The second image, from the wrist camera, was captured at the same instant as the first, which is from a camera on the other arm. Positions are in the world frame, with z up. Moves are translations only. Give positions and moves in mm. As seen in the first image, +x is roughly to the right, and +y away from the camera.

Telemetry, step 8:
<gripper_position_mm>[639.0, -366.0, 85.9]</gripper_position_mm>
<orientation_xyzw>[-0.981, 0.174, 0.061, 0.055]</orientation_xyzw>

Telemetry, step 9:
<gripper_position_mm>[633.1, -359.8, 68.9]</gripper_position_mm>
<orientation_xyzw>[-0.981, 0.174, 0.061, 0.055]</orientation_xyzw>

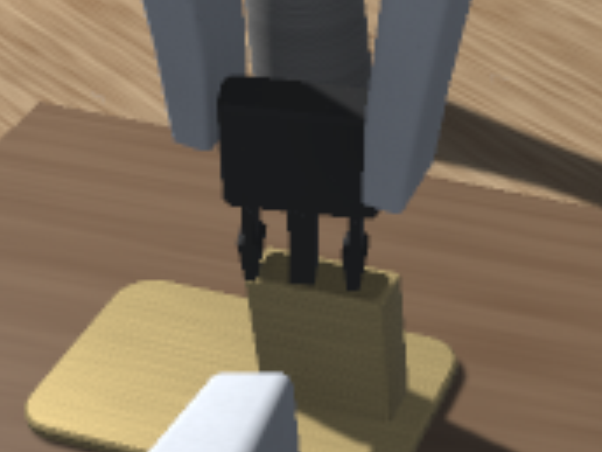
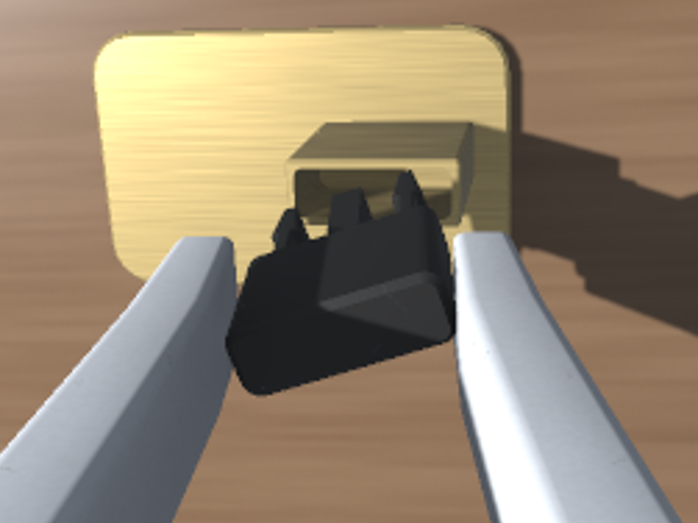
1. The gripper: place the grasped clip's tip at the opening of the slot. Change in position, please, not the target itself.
[3.2, 1.2, -1.7]

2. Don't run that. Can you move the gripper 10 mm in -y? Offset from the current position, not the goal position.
[0.0, -10.0, 0.0]
